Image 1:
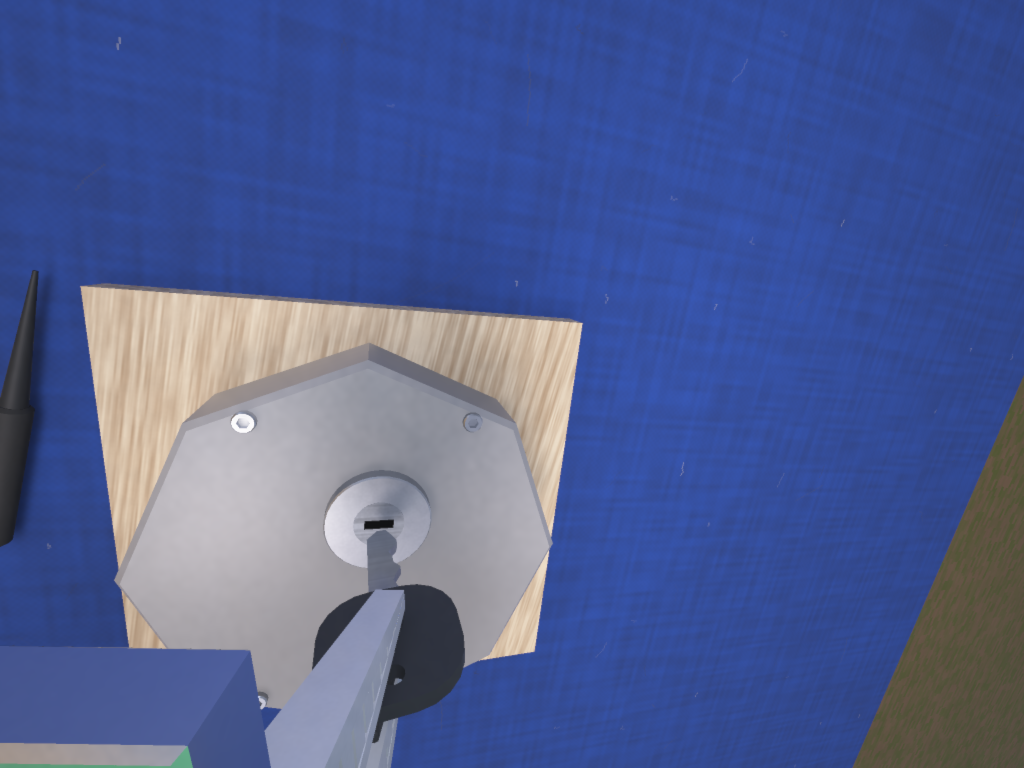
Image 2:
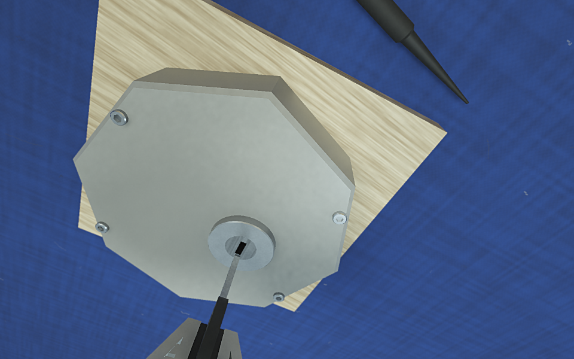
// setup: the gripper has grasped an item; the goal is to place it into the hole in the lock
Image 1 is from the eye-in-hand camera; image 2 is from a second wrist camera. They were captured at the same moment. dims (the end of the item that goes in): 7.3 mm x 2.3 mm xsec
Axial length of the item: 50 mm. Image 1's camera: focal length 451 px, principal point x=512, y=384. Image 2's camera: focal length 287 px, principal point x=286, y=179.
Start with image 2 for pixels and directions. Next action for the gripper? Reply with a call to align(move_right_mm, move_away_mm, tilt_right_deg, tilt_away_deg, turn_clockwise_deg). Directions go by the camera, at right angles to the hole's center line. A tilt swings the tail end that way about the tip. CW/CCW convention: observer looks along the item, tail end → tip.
align(0.3, -0.5, 1, -2, 5)
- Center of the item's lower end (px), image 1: x=381, y=534
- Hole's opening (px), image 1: x=379, y=524
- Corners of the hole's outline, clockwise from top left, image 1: x=364, y=521, x=393, y=519, x=393, y=527, x=364, y=529
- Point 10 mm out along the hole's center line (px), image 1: x=379, y=546
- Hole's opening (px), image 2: x=240, y=248
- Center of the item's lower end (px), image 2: x=237, y=256
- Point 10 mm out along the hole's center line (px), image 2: x=234, y=266
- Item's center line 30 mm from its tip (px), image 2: x=212, y=328
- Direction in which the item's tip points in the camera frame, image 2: [0.12, -0.54, 0.83]
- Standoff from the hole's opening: 4.2 mm
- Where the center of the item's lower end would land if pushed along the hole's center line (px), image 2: x=239, y=248
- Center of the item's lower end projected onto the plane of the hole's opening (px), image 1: x=381, y=525
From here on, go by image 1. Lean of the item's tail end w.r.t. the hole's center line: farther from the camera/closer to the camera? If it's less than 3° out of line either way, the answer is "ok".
ok
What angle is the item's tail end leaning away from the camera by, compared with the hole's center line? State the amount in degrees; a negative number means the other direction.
0
